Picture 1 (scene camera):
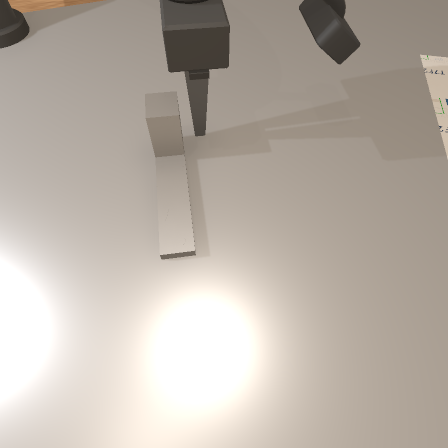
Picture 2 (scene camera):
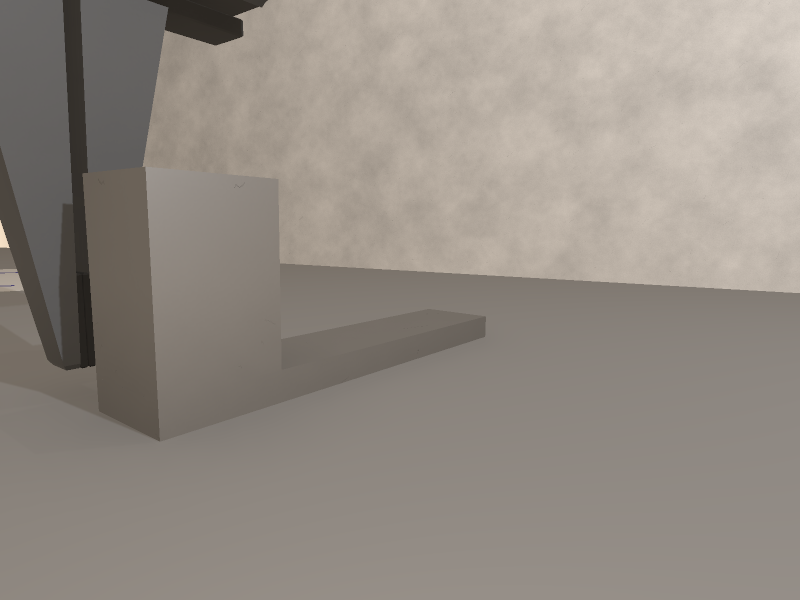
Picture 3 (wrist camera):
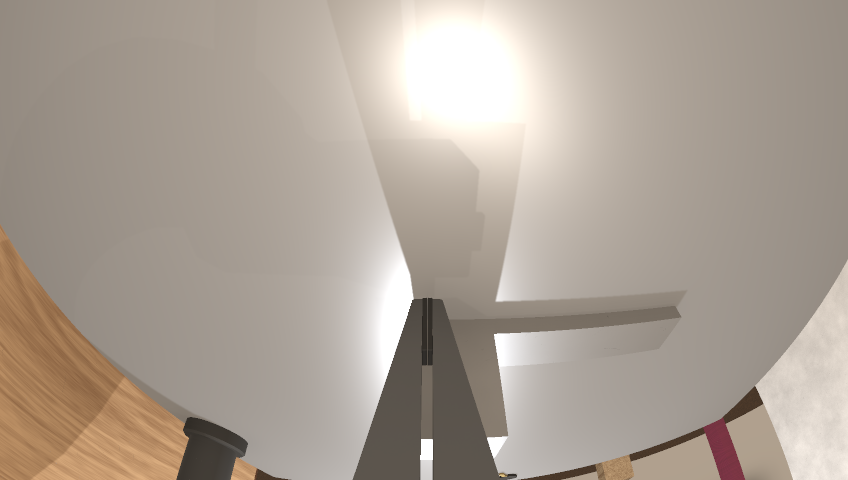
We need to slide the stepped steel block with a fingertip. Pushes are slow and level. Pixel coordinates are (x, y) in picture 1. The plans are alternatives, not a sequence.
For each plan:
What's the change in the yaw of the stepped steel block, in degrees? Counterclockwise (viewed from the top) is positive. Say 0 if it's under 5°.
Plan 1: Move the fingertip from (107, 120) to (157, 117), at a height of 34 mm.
-10
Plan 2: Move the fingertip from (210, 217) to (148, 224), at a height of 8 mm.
-27
